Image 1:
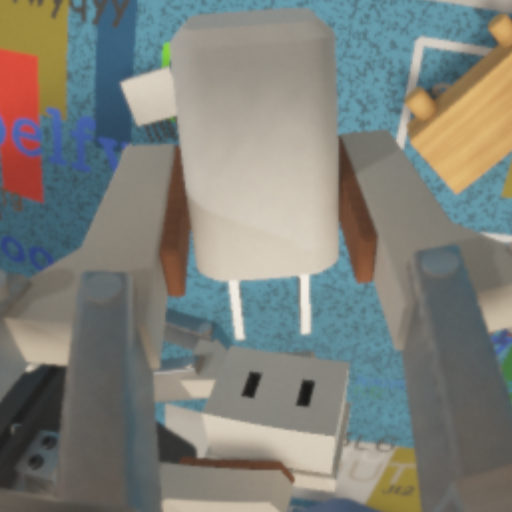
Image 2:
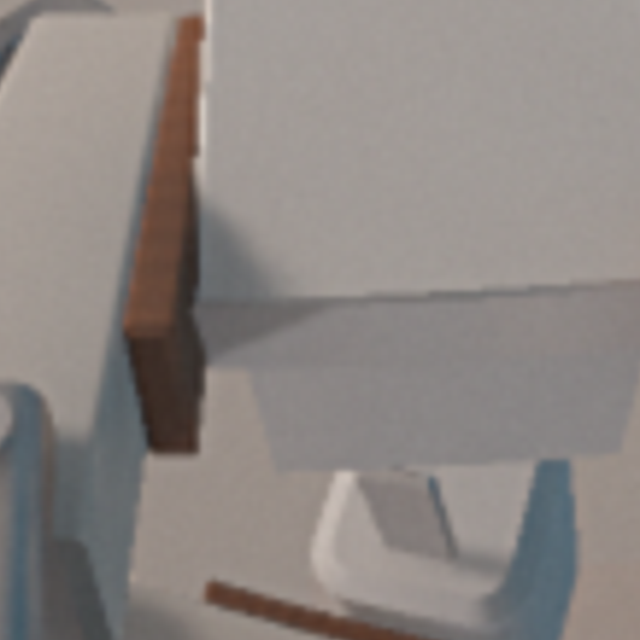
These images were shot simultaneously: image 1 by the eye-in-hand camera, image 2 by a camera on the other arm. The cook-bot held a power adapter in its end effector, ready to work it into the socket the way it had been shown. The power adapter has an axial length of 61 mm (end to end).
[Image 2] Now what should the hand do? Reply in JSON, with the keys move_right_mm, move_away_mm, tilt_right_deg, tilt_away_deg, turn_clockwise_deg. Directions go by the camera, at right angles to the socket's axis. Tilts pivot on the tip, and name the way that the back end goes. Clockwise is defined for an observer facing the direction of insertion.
{"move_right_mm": 1.9, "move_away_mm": 0.2, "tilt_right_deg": -6, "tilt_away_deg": 2, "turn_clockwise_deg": 18}

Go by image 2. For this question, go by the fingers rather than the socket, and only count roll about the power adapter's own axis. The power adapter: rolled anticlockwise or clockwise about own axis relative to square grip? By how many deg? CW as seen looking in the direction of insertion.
clockwise, 0.1 degrees
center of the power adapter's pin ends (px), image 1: (272, 327)
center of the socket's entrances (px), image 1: (278, 389)
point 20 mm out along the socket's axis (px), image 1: (276, 335)
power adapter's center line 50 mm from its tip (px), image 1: (254, 85)
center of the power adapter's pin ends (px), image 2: (415, 407)
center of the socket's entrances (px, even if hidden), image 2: (435, 268)
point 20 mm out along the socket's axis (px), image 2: (437, 382)
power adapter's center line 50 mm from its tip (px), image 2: (469, 587)
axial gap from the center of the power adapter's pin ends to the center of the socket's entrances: 25 mm
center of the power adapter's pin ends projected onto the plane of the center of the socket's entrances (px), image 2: (408, 272)
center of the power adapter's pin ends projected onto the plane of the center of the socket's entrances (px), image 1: (275, 395)
